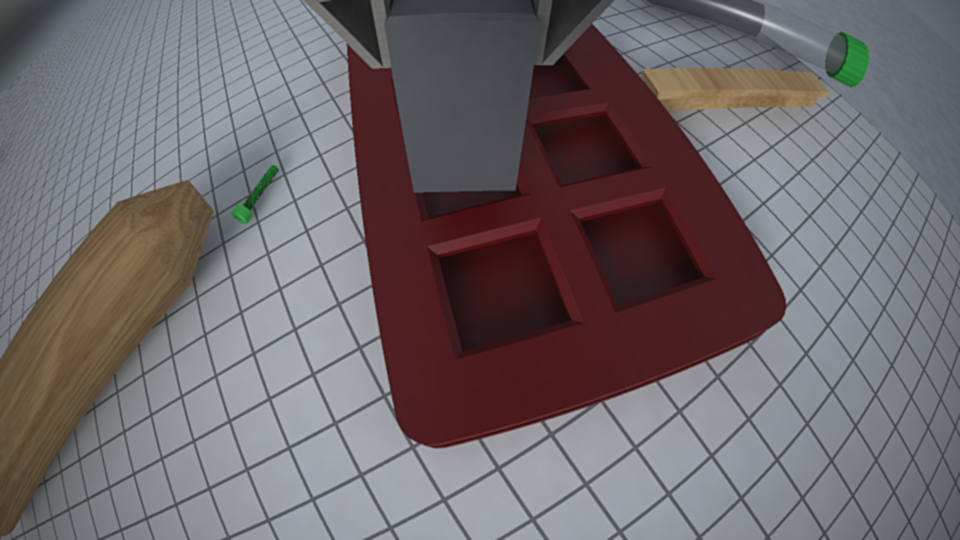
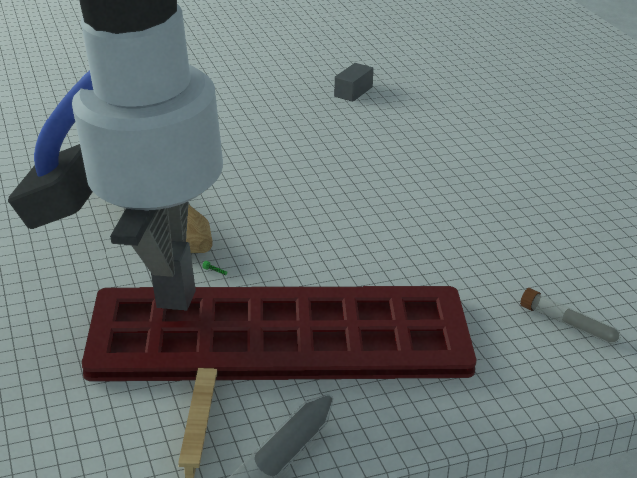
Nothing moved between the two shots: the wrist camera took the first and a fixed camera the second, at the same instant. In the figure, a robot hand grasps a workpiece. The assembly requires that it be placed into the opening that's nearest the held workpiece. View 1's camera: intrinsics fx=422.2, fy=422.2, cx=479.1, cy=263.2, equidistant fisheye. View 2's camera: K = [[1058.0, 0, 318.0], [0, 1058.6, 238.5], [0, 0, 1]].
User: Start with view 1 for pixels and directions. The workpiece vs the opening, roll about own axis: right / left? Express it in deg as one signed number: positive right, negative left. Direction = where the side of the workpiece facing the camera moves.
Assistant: -13

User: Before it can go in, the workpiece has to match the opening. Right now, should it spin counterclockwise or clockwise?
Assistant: counterclockwise

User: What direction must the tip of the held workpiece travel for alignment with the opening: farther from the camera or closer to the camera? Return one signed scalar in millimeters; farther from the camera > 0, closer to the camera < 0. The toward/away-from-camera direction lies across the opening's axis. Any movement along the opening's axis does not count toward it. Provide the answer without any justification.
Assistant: 4

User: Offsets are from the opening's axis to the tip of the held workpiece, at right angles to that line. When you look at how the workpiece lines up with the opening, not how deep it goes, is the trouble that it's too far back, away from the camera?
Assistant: No

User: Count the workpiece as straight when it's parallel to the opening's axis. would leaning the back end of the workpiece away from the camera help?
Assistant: yes

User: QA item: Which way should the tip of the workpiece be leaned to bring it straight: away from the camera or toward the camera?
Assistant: The tip should be leaned 3° toward the camera.
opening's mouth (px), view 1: (463, 166)
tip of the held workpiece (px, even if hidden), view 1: (464, 155)
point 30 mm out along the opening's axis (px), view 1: (448, 57)
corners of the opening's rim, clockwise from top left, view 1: (411, 147), (494, 127), (521, 190), (427, 213)
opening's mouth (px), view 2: (182, 309)
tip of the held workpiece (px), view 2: (176, 299)
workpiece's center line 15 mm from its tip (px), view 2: (173, 281)
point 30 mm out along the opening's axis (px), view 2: (180, 270)
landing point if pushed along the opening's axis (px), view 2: (177, 309)
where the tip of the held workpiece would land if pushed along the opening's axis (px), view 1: (466, 178)
